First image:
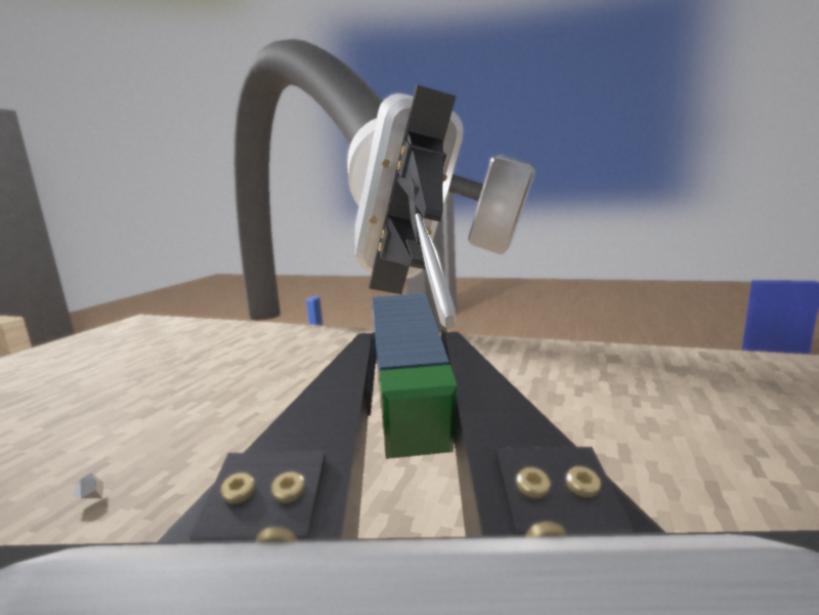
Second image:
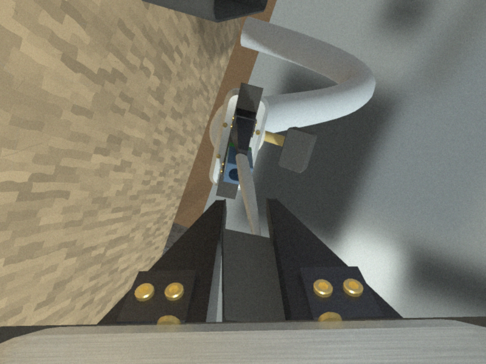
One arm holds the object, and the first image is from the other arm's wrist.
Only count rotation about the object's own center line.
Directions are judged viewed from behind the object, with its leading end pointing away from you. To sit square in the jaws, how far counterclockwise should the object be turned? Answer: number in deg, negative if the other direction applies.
19

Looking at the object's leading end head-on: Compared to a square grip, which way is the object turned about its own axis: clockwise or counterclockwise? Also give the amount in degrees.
counterclockwise, 19 degrees

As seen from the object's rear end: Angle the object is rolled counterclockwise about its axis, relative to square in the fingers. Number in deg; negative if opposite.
-19

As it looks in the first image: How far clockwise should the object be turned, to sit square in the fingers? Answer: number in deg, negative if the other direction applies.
19

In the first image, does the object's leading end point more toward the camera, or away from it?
toward
